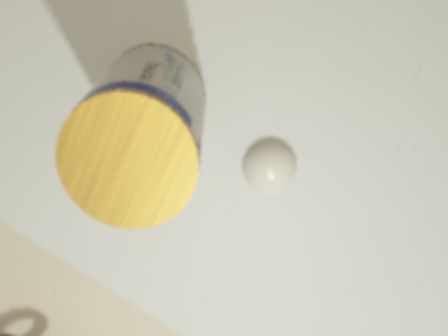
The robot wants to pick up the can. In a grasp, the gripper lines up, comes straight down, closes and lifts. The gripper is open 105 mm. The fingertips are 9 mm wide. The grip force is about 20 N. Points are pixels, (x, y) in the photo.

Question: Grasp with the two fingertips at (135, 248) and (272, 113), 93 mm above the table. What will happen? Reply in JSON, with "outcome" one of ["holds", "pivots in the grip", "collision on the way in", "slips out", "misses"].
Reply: {"outcome": "slips out"}
